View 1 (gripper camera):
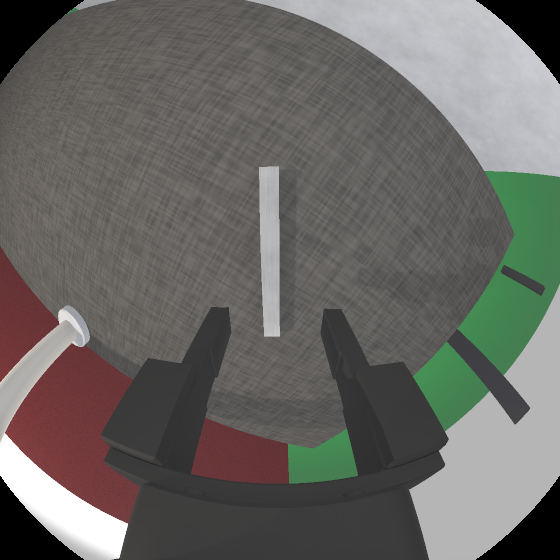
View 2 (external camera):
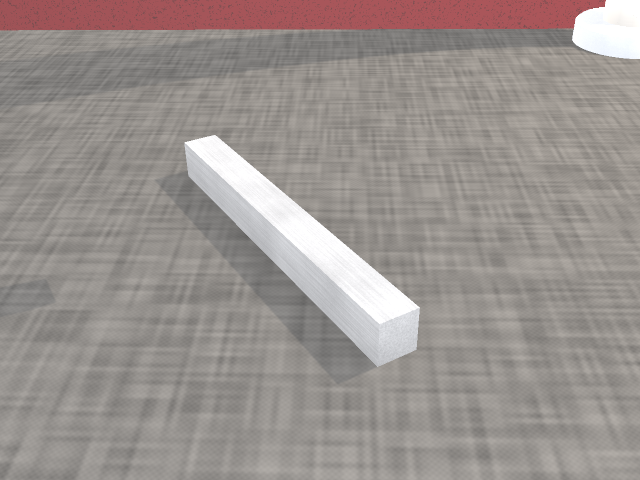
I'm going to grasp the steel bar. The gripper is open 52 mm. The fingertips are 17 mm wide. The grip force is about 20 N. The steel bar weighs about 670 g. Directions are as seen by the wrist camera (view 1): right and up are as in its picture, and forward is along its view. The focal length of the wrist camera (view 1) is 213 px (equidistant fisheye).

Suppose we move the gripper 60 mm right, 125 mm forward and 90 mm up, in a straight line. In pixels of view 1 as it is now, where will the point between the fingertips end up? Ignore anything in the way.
(328, 223)

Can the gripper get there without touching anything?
No
